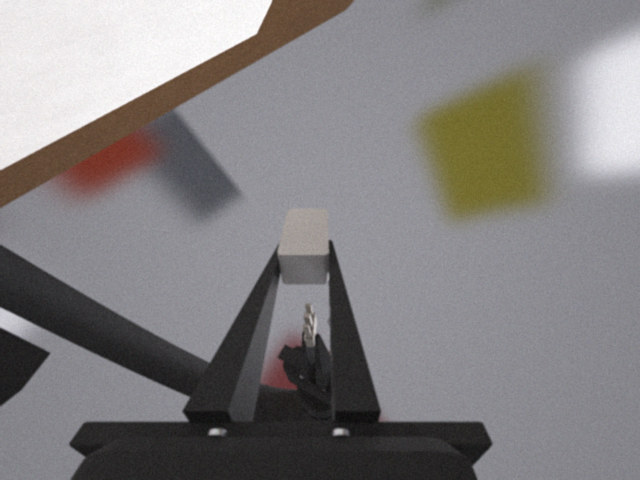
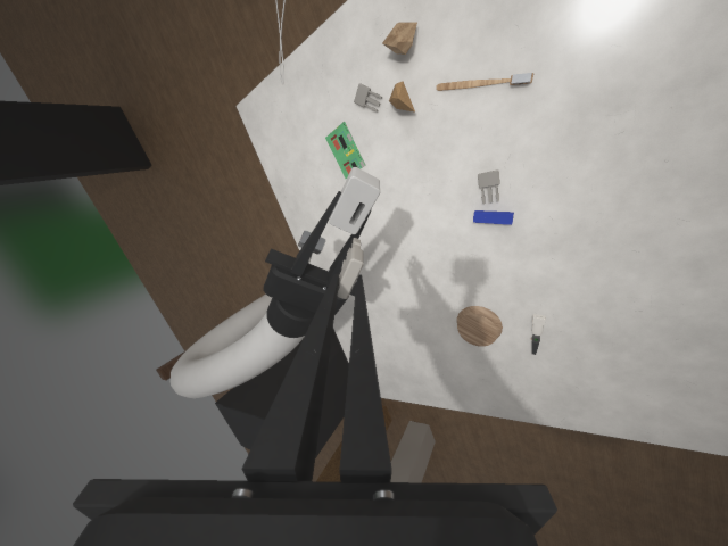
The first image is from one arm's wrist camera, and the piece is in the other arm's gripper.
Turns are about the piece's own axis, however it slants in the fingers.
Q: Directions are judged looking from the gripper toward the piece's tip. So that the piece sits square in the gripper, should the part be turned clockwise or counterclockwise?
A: Counterclockwise
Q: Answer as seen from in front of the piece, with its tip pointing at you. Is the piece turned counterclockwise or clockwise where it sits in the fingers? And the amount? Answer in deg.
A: 23° counterclockwise
